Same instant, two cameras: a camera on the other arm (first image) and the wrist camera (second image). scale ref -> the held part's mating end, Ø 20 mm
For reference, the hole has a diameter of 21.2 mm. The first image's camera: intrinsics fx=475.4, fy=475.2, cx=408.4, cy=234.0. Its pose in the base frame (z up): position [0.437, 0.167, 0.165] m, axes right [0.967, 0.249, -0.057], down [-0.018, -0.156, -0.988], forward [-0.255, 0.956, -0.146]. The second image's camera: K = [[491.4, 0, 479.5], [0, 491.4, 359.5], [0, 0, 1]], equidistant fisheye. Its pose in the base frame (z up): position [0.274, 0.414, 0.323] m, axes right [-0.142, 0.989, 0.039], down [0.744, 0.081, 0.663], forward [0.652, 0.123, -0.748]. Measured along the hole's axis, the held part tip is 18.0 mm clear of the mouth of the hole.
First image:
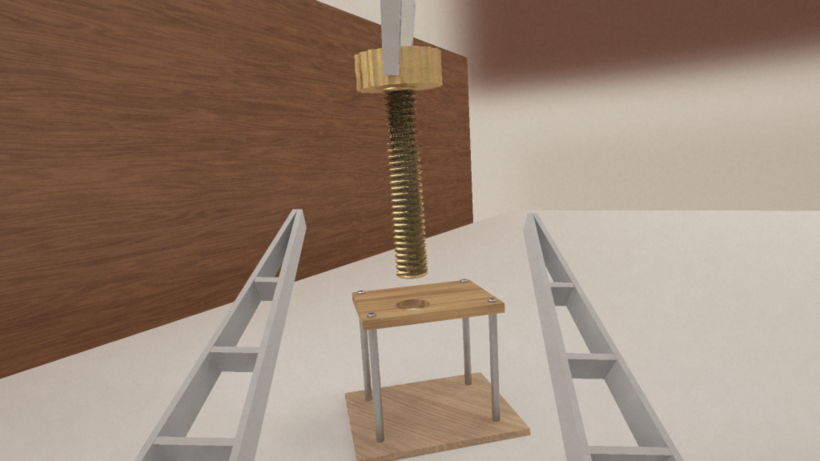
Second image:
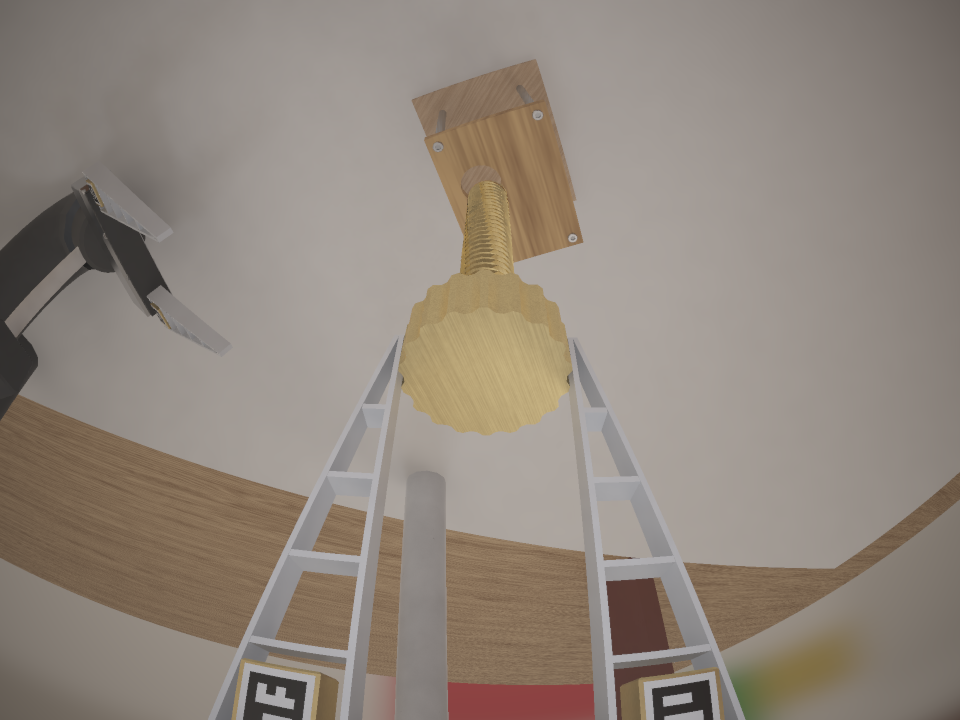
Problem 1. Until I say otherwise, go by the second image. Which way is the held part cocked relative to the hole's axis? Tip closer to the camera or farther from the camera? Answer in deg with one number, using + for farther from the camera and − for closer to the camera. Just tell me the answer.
1
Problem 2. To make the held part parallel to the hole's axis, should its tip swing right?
no
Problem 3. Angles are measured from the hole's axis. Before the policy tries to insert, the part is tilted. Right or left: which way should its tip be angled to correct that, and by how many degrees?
Left, 3 degrees
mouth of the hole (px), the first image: (412, 304)
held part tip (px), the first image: (412, 274)
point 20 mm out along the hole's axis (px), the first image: (410, 272)
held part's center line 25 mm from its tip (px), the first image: (409, 234)
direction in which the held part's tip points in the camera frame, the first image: [0.07, 0.98, 0.20]
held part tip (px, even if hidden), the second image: (487, 198)
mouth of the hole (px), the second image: (481, 184)
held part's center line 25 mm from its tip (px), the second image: (487, 219)
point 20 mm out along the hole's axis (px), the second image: (482, 198)
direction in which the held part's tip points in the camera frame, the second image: [0.02, -0.66, 0.75]
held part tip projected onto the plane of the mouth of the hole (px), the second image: (486, 185)
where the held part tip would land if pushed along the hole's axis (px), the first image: (413, 303)
